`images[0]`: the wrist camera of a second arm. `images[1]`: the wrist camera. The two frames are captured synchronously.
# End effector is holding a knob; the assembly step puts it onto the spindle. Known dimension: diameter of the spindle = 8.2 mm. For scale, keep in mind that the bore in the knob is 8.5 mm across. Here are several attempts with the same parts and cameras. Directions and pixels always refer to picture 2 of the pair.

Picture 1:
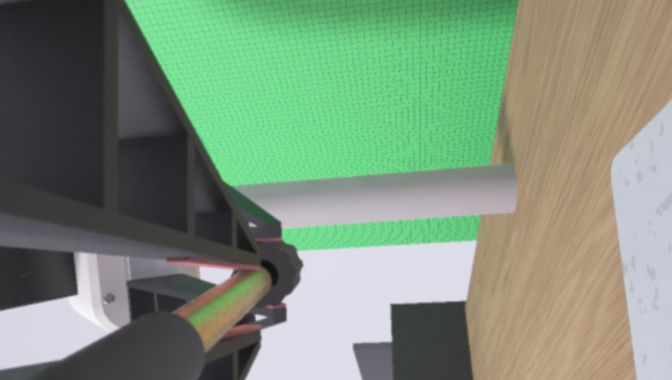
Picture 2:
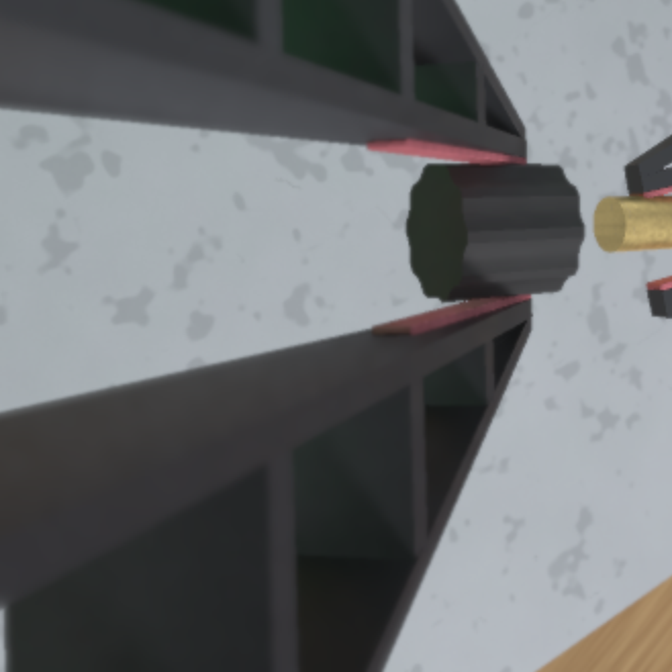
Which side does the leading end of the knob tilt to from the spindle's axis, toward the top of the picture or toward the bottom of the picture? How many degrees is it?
0°

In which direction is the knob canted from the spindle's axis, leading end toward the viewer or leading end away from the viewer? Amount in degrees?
0°
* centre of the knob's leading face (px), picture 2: [548, 227]
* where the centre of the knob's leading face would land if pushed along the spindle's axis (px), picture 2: [609, 224]

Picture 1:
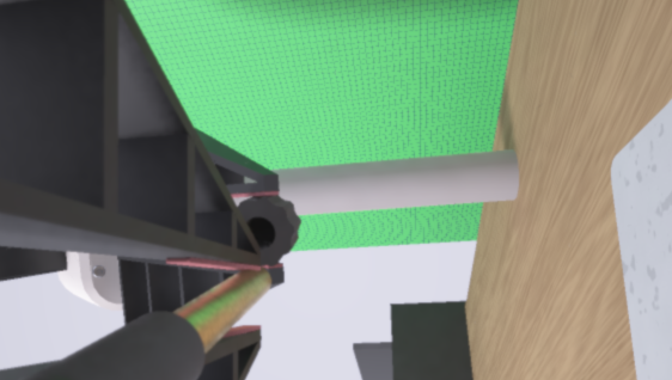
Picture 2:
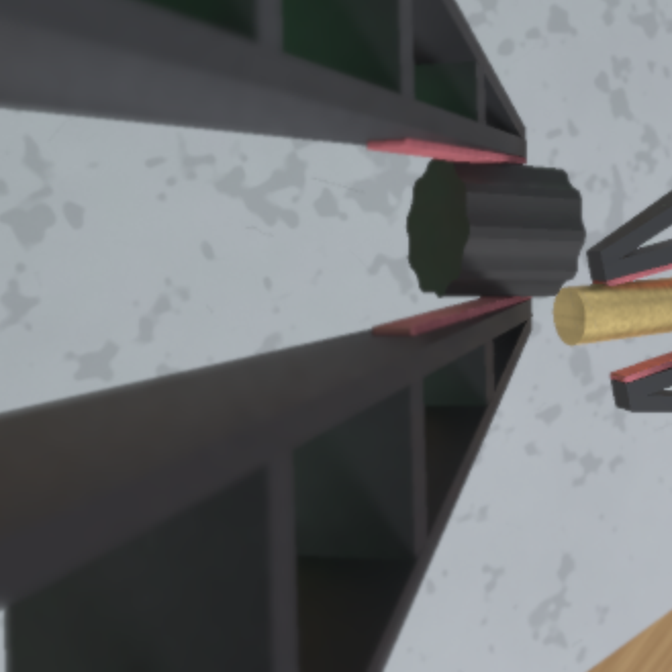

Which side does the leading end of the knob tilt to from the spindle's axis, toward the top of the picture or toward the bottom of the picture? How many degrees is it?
down, 4°

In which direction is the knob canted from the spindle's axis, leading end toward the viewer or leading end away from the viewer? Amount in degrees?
away, 1°
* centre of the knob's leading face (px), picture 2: [548, 231]
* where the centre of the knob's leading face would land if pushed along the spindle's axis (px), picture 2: [560, 230]

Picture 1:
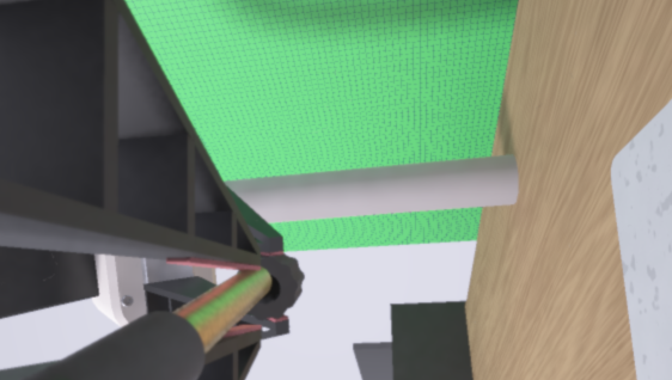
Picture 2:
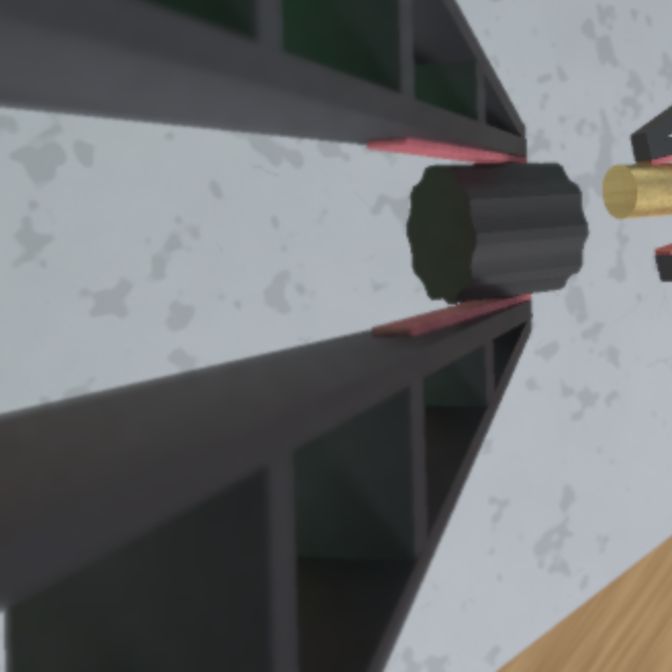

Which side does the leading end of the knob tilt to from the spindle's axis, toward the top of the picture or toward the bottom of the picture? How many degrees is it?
0°

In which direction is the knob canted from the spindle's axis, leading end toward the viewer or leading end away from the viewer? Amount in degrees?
0°
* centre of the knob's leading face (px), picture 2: [548, 225]
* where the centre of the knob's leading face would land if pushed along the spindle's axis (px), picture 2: [621, 219]

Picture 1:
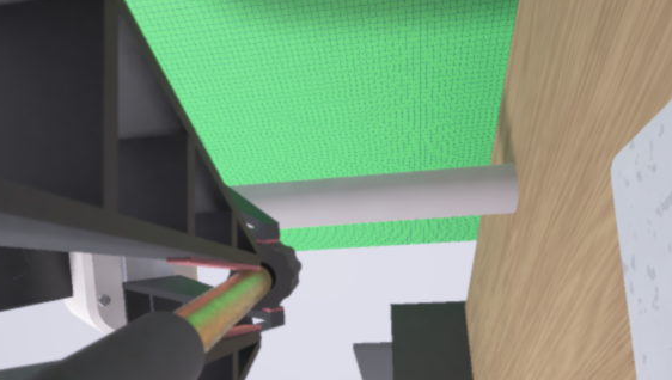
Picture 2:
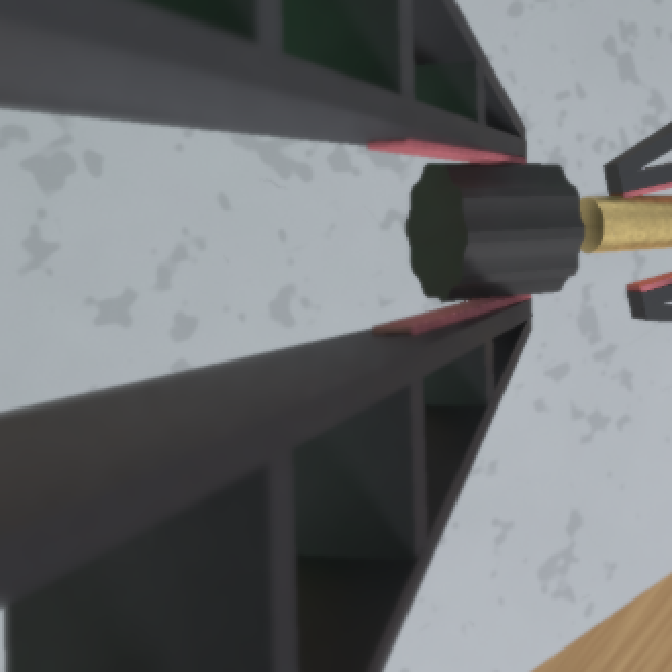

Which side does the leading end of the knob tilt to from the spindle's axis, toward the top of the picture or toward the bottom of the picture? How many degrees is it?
0°

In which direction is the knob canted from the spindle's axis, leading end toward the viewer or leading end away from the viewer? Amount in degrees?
0°
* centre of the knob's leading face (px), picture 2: [548, 227]
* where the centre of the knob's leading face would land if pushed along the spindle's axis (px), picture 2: [587, 225]

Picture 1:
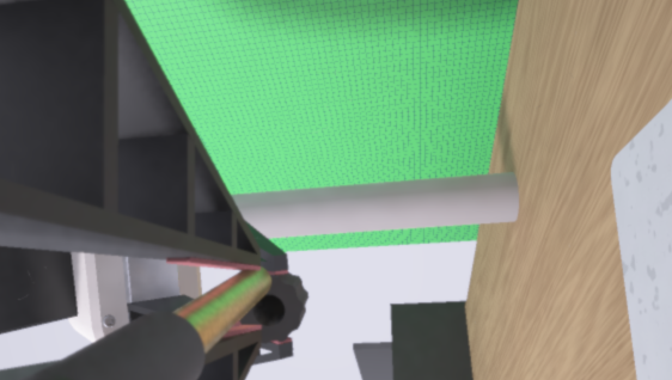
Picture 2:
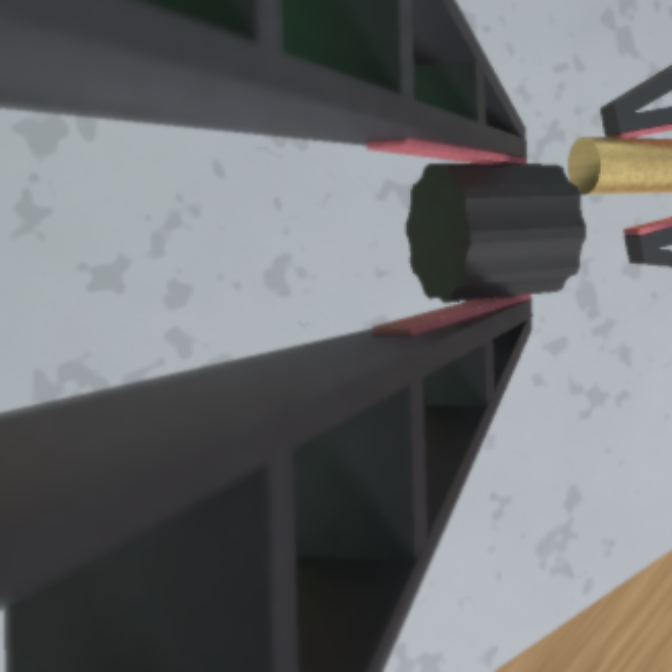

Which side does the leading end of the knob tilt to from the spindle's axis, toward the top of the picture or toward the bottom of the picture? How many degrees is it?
0°

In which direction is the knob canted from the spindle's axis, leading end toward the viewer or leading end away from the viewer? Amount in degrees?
away, 1°
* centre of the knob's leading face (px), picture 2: [548, 227]
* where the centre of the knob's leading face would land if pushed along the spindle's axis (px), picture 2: [577, 225]
